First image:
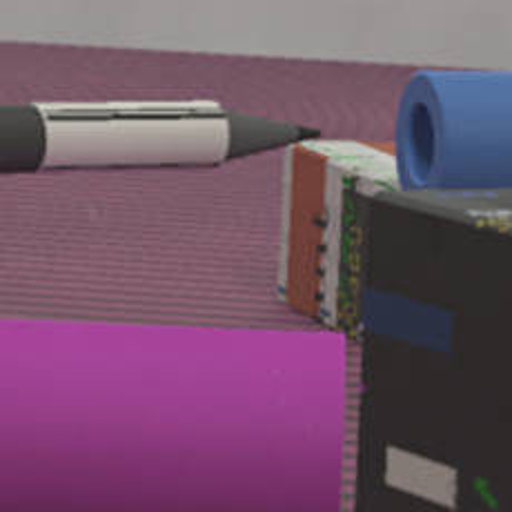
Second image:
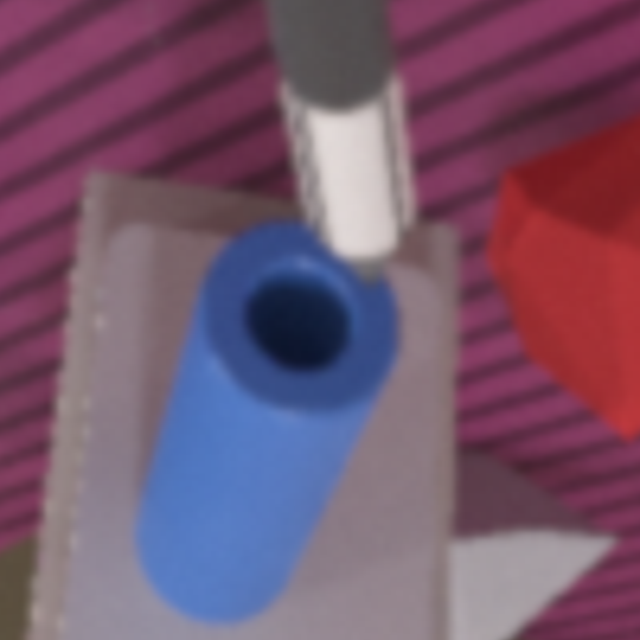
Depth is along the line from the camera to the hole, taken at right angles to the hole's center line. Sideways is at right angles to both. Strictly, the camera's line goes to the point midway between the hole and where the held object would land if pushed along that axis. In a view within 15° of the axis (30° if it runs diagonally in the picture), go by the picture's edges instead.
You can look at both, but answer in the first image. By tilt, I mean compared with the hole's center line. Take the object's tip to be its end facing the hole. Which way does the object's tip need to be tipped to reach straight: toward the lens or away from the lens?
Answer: Toward the lens, by 12.3°.
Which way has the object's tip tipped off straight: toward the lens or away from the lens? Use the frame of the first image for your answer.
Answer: Away from the lens, by 12.3°.
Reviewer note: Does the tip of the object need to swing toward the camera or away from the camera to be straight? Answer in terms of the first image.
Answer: The tip needs to swing 12.3° toward the camera.
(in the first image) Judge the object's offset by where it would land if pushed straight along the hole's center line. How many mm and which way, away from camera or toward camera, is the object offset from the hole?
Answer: 4 mm away from the camera.
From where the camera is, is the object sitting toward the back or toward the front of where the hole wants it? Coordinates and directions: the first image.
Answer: back
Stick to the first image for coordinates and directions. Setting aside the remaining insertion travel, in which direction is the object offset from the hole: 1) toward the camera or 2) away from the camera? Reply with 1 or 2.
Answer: 2
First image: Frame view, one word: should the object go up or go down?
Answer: down
